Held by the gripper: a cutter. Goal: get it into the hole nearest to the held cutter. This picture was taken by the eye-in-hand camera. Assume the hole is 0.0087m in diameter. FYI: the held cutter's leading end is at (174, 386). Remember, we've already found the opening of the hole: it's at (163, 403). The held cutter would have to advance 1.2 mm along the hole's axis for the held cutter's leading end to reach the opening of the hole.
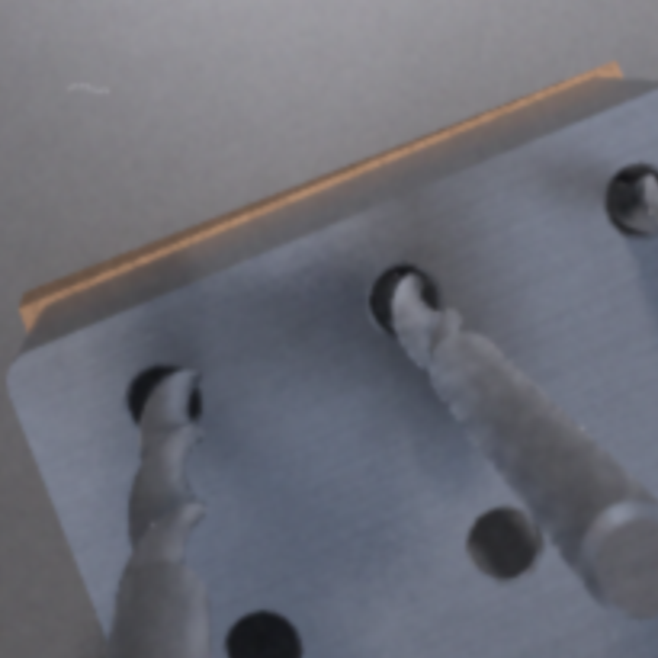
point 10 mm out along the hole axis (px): (162, 433)
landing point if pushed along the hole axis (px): (174, 383)
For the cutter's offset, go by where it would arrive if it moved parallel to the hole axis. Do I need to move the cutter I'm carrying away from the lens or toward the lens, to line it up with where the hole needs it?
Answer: I need to move it away from the lens.
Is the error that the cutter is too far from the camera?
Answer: No
